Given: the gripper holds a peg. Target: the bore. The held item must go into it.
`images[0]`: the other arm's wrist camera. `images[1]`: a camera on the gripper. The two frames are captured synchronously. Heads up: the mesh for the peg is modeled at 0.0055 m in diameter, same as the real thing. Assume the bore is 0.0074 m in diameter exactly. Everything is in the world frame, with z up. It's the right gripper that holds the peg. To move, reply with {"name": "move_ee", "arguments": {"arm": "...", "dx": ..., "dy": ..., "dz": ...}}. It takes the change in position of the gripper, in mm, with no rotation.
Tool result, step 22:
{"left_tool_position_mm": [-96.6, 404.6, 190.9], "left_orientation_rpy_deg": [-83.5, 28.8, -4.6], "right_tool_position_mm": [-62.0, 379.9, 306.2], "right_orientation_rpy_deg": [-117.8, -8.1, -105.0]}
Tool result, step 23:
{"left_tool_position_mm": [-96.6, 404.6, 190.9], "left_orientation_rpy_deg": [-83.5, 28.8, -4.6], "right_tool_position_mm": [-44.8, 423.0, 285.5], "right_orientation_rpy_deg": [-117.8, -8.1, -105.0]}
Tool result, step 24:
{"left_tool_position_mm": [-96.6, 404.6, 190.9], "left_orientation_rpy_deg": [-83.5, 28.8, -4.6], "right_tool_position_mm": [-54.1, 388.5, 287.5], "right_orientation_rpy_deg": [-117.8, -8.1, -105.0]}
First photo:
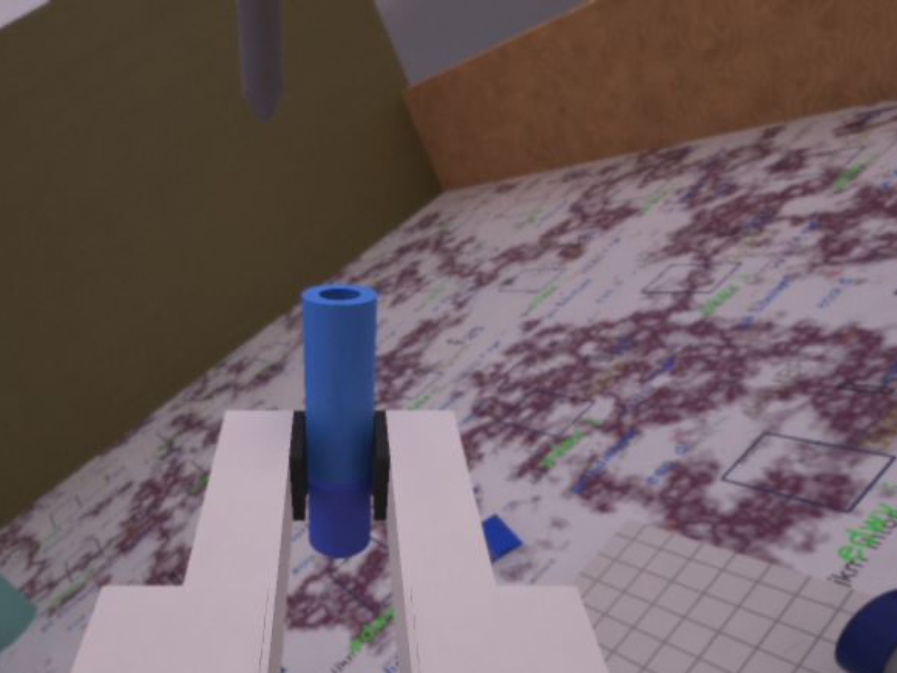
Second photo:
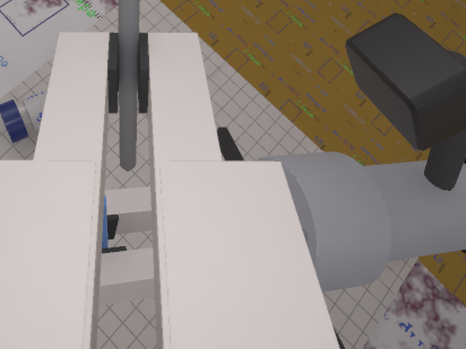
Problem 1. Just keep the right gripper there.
{"name": "move_ee", "arguments": {"arm": "right", "dx": 0.0, "dy": 0.0, "dz": 0.0}}
